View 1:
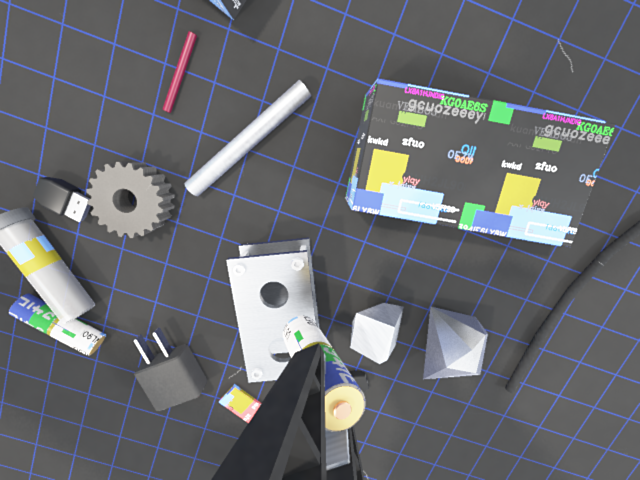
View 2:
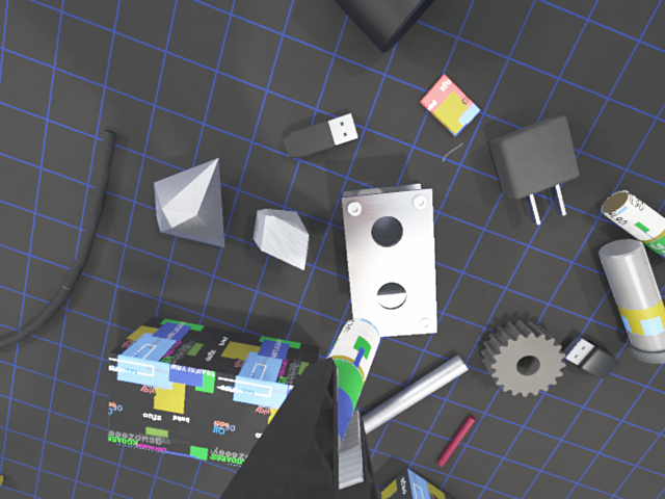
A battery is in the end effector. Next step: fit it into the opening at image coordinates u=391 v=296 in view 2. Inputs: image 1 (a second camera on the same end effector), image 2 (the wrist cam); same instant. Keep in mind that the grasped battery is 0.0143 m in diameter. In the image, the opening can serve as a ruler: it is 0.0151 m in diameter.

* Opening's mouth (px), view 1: [273, 295]
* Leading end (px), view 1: [300, 332]
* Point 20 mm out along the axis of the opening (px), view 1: [268, 312]
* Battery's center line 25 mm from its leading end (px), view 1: [316, 362]
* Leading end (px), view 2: [361, 333]
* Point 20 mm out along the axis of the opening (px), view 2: [397, 314]
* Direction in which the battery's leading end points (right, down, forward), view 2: [0.32, -0.33, 0.89]
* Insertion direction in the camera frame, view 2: [0.04, -0.26, 0.96]
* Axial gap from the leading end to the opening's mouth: 37.7 mm
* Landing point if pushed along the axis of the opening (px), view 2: [359, 295]
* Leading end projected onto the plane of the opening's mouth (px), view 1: [304, 294]
